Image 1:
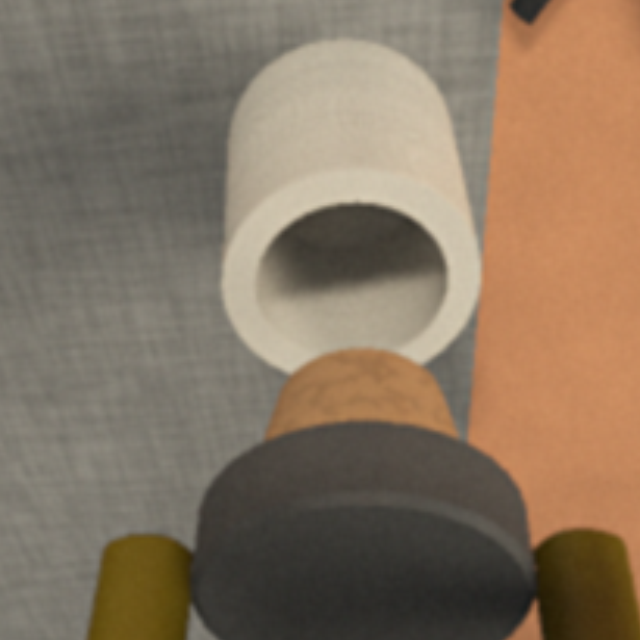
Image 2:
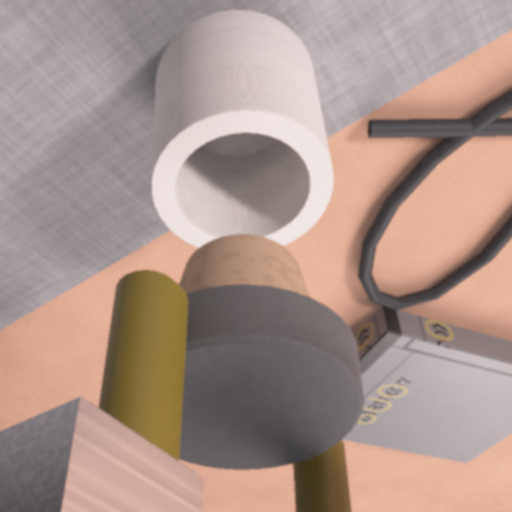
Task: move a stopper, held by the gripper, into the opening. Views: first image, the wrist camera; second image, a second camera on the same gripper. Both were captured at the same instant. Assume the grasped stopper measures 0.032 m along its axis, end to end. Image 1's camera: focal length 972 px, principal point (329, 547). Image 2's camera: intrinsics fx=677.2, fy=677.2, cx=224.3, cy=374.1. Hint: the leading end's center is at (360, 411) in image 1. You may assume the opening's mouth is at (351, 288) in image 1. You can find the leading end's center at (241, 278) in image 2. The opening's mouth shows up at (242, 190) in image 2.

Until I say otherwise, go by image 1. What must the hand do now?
Tilt the stopper's tail end 3 degrees to the right, pivoting on its leading end. Move the stopper 2 mm toward the viewer. Then guide it straight in.
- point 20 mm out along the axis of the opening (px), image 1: (359, 378)
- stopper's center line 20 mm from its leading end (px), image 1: (361, 525)
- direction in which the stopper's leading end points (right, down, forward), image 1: [0.01, -0.81, 0.59]
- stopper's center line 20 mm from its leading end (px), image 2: (242, 358)
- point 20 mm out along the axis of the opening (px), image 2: (247, 257)
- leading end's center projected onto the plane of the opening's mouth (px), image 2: (236, 193)
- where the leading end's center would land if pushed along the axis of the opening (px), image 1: (351, 296)
